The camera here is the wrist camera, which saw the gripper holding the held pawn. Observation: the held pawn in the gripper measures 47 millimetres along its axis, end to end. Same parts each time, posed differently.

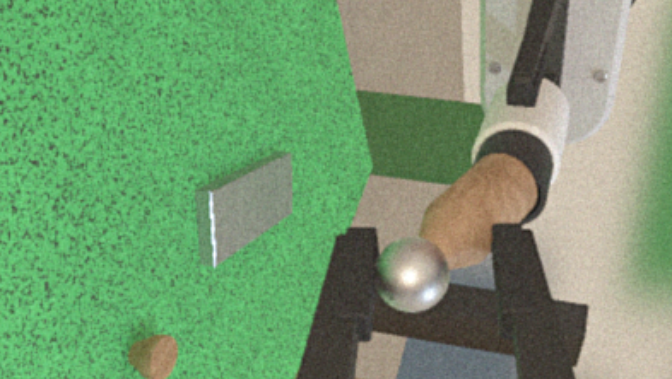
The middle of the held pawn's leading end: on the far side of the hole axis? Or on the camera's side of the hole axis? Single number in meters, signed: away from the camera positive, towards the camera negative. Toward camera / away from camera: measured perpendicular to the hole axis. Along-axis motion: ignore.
-0.0045
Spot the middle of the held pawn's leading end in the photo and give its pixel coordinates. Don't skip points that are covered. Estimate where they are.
[506, 184]
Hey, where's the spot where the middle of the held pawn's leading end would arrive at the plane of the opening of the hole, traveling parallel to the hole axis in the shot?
[507, 178]

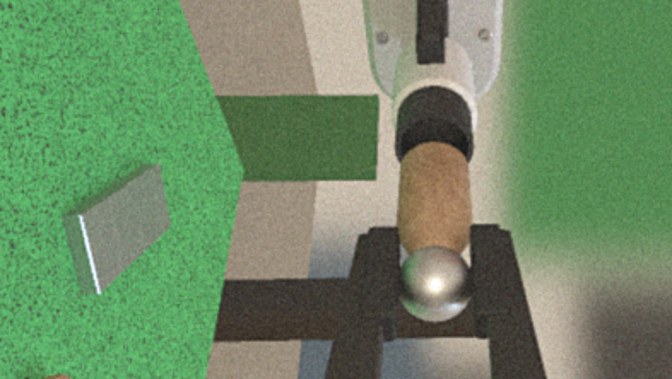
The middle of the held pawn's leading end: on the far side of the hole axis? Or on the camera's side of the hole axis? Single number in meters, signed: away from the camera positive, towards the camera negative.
0.0000
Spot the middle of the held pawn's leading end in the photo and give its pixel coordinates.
[434, 171]
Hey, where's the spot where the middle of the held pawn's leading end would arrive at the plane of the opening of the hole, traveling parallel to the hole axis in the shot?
[434, 148]

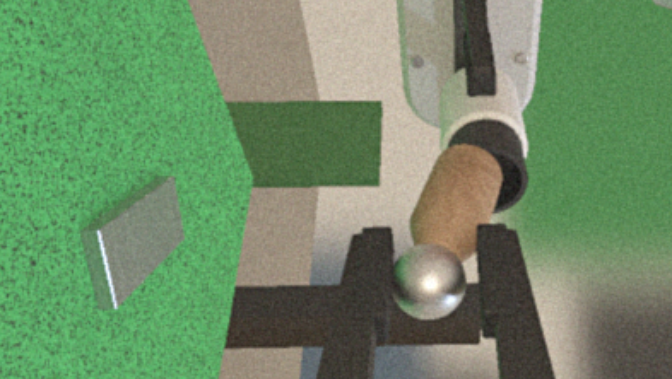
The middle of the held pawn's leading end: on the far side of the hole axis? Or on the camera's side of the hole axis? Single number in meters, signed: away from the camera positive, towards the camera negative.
-0.0058
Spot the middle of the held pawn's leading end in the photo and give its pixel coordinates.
[467, 173]
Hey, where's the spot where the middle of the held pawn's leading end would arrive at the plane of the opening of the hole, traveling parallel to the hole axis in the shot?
[467, 165]

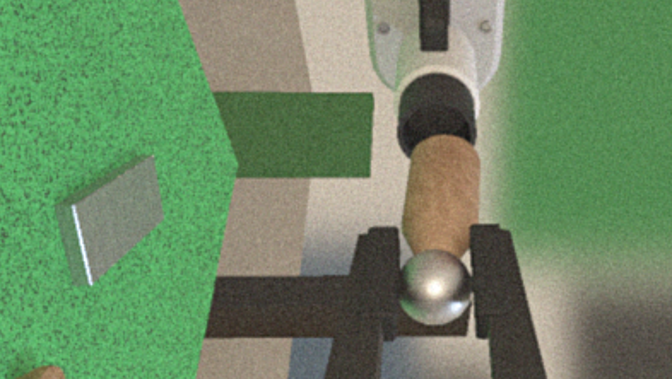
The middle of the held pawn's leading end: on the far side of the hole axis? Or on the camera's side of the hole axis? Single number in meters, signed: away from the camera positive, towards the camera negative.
+0.0003
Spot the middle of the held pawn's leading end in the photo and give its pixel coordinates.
[445, 162]
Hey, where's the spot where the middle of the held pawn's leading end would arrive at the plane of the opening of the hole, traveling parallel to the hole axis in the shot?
[444, 136]

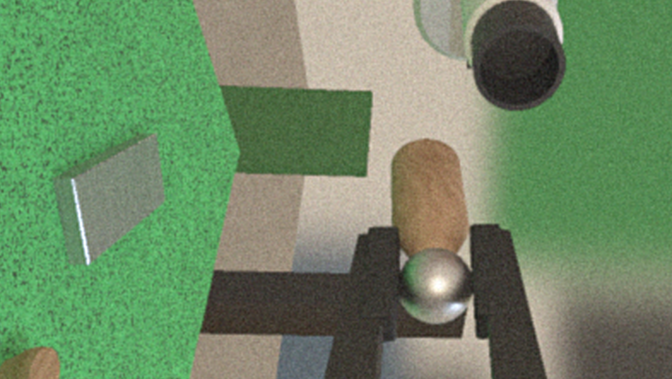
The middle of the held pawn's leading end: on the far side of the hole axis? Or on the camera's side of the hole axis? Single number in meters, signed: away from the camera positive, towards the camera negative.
+0.0214
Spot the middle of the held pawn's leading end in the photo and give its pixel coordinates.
[425, 166]
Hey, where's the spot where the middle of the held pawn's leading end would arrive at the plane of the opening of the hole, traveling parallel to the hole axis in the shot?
[425, 160]

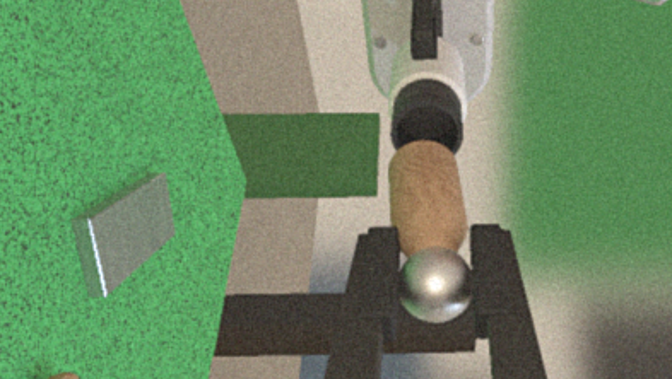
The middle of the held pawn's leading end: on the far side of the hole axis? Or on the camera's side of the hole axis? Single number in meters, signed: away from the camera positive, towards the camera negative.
-0.0050
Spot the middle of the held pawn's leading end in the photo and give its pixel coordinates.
[422, 169]
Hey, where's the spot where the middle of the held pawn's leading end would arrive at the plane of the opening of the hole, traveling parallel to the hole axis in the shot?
[423, 118]

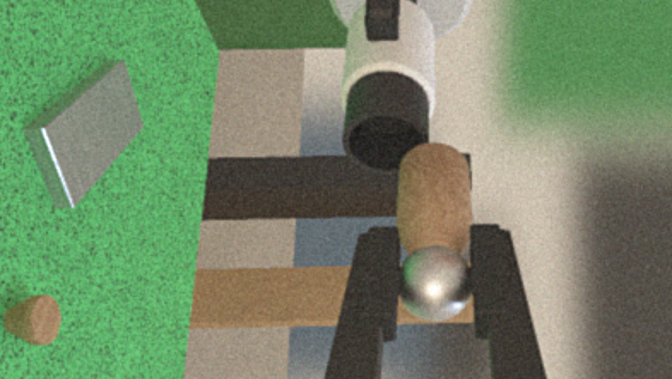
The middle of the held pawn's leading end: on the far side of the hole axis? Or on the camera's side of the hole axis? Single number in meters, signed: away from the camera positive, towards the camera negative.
+0.0068
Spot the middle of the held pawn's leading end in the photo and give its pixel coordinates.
[434, 171]
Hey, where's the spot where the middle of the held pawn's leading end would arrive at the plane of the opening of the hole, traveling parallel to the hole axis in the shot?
[434, 166]

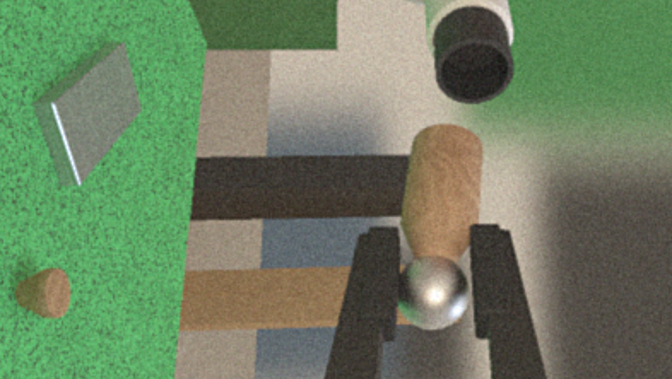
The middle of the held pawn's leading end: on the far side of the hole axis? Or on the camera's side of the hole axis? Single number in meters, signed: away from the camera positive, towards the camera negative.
+0.0004
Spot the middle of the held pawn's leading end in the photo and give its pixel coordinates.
[447, 148]
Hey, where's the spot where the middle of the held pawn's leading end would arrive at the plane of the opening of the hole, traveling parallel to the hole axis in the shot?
[441, 78]
